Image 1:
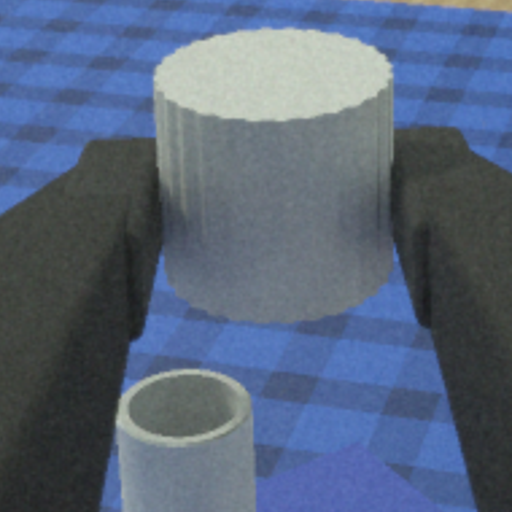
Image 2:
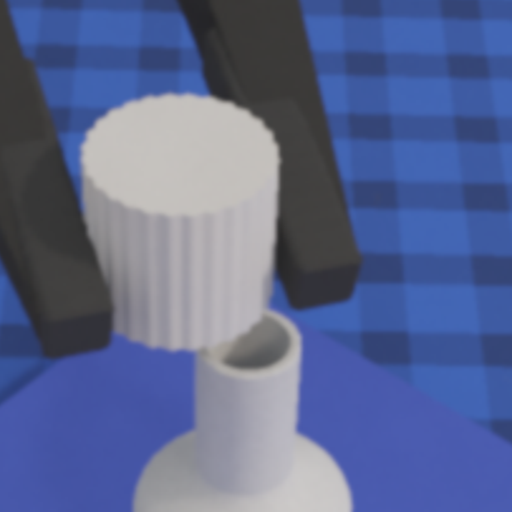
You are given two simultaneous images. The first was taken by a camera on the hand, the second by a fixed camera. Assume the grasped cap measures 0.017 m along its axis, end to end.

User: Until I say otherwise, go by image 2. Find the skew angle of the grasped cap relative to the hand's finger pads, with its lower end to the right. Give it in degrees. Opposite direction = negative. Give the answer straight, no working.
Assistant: 0
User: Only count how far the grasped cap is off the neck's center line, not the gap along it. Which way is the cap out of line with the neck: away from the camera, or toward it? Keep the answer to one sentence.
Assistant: It is out of line toward the camera.
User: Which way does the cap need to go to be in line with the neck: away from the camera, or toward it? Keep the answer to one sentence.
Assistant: It needs to go away from the camera.
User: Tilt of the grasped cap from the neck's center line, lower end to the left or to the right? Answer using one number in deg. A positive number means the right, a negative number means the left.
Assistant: 0
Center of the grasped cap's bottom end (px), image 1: (279, 264)
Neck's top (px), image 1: (183, 405)
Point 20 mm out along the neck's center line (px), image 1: (171, 192)
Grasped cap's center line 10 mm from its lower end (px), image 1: (275, 156)
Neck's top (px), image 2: (248, 340)
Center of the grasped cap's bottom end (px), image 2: (180, 287)
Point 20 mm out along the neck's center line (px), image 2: (253, 198)
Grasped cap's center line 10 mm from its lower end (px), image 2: (180, 212)
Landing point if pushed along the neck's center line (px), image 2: (180, 369)
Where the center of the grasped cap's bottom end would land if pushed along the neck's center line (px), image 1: (283, 386)
